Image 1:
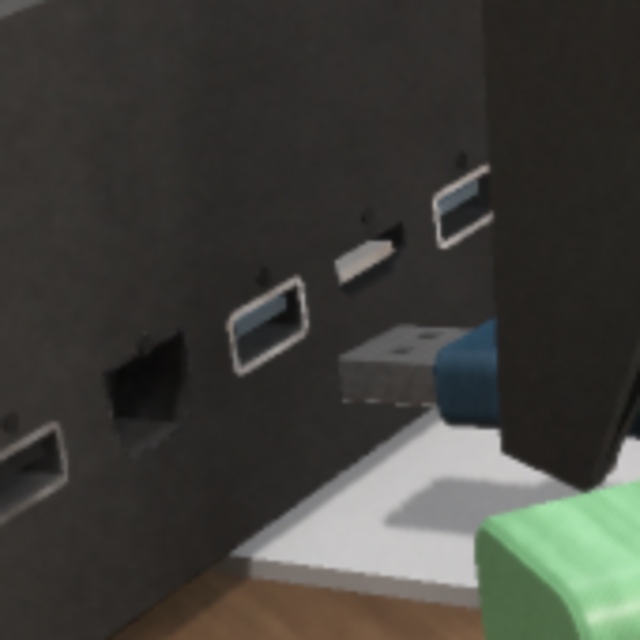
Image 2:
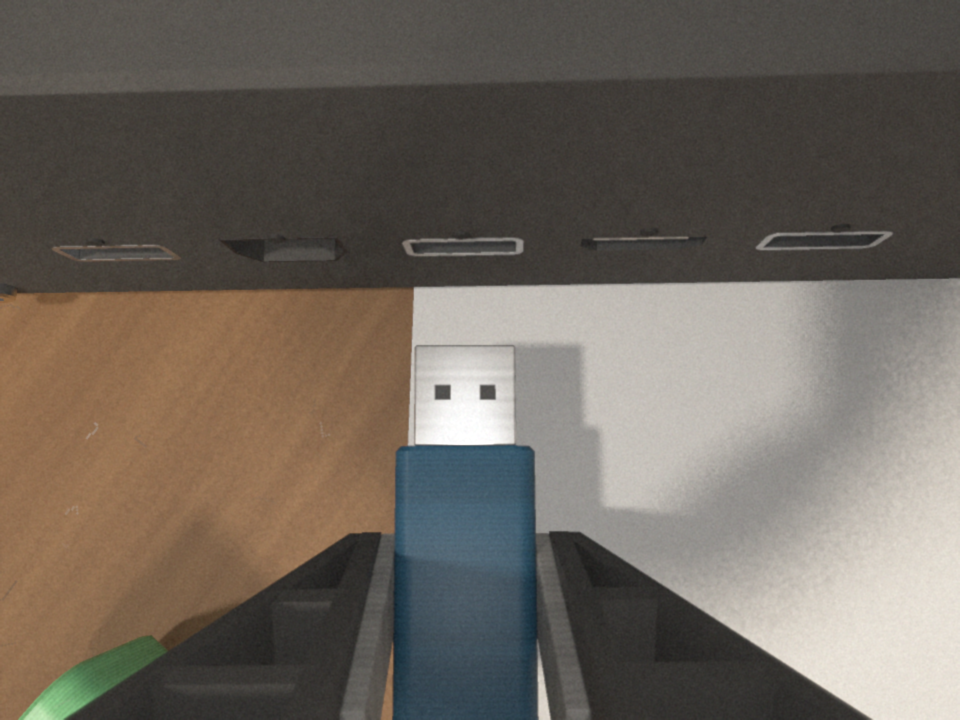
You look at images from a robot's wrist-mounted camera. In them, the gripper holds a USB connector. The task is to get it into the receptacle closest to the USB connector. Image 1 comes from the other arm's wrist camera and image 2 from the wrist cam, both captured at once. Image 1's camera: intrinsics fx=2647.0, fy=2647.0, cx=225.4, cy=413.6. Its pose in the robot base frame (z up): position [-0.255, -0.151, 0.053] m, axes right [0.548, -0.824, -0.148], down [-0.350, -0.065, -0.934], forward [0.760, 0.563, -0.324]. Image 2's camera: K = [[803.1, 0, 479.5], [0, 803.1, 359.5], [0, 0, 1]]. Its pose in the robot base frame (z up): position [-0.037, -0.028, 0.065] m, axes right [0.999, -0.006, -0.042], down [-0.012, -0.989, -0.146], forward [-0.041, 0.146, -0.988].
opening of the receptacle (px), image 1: (268,325)
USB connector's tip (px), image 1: (369,362)
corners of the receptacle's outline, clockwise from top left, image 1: (231,322), (297,283), (304,328), (239,369)
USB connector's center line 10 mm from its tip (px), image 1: (456,367)
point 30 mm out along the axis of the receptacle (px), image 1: (528,339)
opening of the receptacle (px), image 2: (463,247)
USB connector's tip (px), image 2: (465,347)
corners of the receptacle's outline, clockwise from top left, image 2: (408,242), (516,240), (516,252), (414,253)
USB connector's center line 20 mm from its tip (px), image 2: (465,515)
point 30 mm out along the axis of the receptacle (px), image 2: (464,501)
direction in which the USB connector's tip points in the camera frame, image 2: [0.00, -0.99, 0.15]
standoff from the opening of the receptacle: 11.6 mm
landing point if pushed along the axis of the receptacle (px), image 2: (464,254)
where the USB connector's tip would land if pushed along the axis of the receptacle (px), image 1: (272,356)

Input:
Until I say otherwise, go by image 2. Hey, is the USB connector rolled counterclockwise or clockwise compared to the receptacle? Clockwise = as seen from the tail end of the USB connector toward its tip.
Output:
clockwise

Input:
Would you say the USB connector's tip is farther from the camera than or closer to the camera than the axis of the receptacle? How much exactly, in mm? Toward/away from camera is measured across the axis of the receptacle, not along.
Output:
3.3 mm farther

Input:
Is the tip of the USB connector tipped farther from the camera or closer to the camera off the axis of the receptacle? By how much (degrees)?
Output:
0°

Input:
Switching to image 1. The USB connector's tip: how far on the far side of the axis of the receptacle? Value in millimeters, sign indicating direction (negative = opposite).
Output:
1.1
